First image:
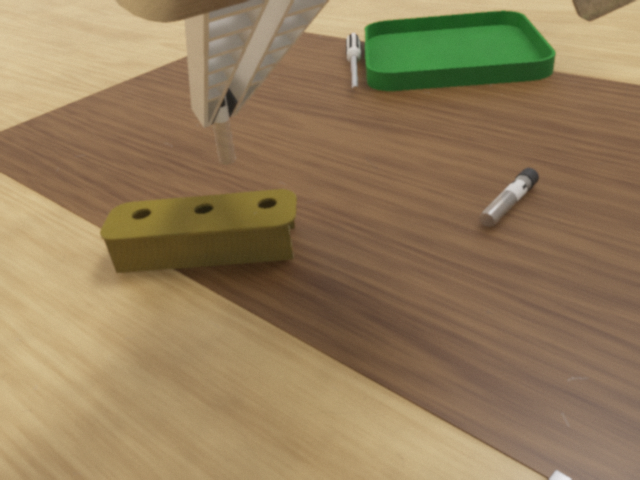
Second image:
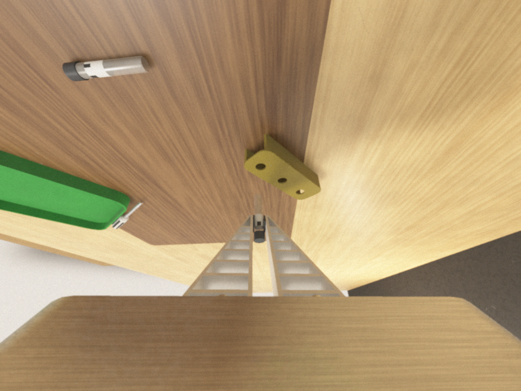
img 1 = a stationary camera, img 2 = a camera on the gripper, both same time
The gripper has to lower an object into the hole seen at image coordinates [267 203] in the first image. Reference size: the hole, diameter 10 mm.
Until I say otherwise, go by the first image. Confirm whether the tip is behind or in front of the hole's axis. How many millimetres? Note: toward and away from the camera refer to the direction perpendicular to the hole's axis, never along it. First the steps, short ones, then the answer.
The first image: tip at (227, 160), hole at (267, 203)
The second image: tip at (257, 196), hole at (260, 166)
Let g be the gap along the axis, d the offset away from the first image's camera, and s the offset to the right in the first image
s ≈ -15.6 mm
In the first image it looks 25.0 mm out along the axis: 0.85 g + 0.52 d + 0.02 s = 25.0
In the second image it looks -3.5 mm across the axis (right is positive): -0.57 d - 0.82 s = -3.5
Solving: g = 12.3 mm, d = 28.6 mm
=> behind, 28.6 mm

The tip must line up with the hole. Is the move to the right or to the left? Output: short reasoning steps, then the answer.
Tip at (227, 160), hole at (267, 203)
Gap along the axis ≈ 12.3 mm
Pushed straight in, it lands at (231, 181)
Its miss has a component of 30.5 px to the left
Scale that way ≈ 1.96 px/mm
Offset = 30.5 / 1.96 = 15.6 mm
=> right

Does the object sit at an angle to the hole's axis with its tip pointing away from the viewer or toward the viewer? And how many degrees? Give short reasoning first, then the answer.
Tip at (227, 160)
20 mm back along its center line: (221, 126)
If it were straight, that would be at (220, 125)
The difference has a component of 1.5 px toward the viewer
At about 0.81 px/mm, that's 1.5 / 0.81 = 1.9 mm
Its back end leans asin(1.9 / 20) = 5° that way, so its tip points away from the viewer
=> away, 5°
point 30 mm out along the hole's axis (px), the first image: (257, 148)
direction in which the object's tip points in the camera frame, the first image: [0.05, 0.76, 0.65]
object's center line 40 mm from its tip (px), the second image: (259, 230)
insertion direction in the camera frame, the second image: [-0.01, -0.85, 0.52]
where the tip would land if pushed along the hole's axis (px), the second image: (257, 186)
